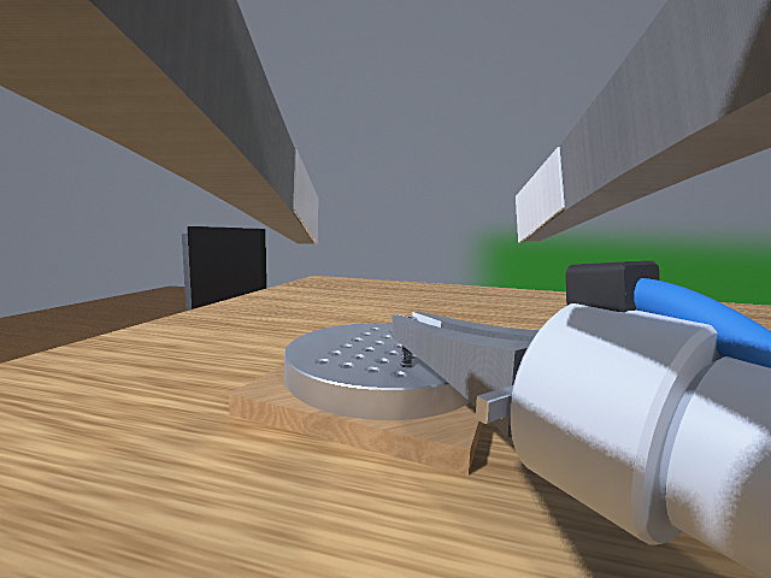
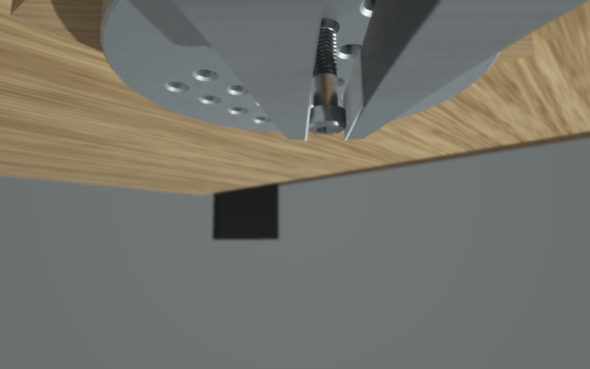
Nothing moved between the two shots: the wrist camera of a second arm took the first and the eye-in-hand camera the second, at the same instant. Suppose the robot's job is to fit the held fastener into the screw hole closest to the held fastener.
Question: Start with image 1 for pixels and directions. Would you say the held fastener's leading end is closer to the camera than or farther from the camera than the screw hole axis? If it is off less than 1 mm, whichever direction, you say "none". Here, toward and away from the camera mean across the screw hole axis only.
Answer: none
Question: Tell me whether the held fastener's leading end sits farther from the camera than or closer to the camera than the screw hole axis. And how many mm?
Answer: 1 mm farther
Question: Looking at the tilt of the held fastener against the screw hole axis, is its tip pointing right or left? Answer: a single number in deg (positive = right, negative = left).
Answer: 0.0
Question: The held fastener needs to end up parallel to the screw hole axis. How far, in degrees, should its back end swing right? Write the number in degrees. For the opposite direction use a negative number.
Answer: 0.0
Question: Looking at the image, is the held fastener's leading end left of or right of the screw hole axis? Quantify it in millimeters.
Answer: 1 mm left
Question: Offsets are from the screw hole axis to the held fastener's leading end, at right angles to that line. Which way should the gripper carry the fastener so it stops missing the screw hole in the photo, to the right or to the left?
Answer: It should carry it to the right.
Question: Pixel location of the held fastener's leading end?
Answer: (406, 363)
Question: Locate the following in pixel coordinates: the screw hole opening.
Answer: (407, 365)
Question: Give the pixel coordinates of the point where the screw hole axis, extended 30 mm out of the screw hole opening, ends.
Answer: (409, 322)
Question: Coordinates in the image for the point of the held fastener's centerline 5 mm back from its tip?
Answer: (406, 356)
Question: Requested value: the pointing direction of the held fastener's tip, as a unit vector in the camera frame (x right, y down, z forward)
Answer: [-0.03, 0.99, 0.17]
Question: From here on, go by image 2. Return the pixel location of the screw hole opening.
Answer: (323, 28)
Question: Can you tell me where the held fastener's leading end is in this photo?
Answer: (323, 33)
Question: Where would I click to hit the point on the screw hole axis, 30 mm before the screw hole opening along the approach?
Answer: (325, 117)
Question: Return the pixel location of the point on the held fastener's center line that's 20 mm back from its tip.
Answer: (325, 91)
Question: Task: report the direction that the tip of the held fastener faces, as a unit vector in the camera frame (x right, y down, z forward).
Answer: [-0.01, -0.99, 0.15]
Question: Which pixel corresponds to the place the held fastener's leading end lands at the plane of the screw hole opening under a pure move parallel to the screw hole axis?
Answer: (323, 30)
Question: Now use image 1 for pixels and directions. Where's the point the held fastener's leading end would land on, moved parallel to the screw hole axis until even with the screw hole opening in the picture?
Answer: (406, 364)
